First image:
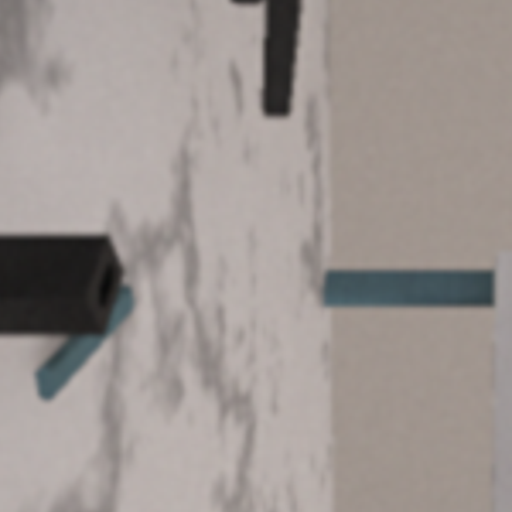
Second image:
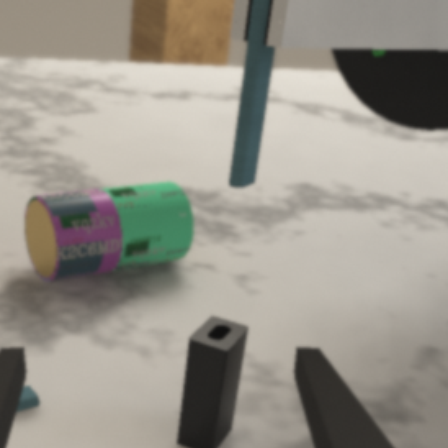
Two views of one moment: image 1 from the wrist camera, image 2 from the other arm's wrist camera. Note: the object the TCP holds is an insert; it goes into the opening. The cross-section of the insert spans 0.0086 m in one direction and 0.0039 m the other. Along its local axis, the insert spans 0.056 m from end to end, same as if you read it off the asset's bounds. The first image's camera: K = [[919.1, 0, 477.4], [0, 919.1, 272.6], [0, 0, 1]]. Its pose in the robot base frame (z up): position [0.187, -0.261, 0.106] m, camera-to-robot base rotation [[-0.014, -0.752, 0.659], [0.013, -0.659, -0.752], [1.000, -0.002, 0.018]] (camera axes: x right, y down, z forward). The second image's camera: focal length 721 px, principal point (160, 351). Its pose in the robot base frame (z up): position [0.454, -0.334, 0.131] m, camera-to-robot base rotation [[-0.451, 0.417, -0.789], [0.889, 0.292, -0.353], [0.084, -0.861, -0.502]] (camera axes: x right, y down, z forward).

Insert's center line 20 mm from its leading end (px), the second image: (254, 95)
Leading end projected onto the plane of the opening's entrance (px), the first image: (105, 288)
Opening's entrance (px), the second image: (219, 332)
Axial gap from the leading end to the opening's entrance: 3.96 cm
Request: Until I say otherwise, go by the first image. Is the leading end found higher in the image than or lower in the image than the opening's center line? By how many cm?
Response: Lower, 0.07 cm
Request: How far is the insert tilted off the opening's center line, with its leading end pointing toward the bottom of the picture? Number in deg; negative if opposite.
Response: 0
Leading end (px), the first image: (325, 288)
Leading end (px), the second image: (241, 183)
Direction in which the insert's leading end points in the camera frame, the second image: [-0.08, 0.86, 0.50]
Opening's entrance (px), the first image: (106, 284)
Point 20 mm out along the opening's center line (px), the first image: (217, 284)
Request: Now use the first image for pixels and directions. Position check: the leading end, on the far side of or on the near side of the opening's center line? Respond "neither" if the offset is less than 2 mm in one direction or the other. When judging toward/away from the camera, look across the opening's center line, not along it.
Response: neither
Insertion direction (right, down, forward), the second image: [-0.08, 0.86, 0.50]
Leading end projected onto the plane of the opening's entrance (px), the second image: (220, 330)
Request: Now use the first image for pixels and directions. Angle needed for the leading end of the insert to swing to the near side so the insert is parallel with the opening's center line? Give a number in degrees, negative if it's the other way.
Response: 0
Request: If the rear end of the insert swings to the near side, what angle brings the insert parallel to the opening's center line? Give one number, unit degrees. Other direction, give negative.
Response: 0
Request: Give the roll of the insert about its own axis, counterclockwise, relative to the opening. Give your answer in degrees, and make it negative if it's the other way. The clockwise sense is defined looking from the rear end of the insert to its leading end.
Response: -9
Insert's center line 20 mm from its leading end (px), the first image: (435, 287)
